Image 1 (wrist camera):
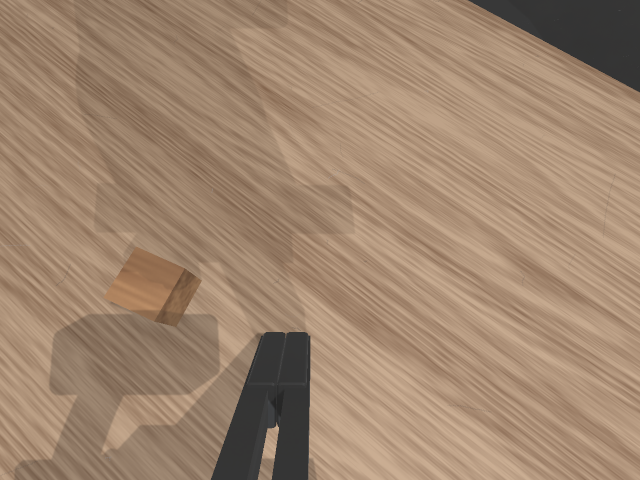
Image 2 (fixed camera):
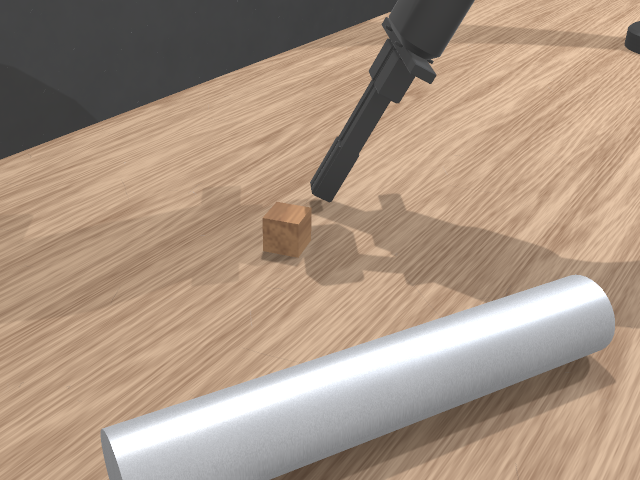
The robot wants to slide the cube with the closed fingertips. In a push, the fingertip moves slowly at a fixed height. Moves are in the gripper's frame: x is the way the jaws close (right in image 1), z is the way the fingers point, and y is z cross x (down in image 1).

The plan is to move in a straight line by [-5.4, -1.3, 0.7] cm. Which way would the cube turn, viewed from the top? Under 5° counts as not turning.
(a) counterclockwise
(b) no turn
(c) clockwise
c
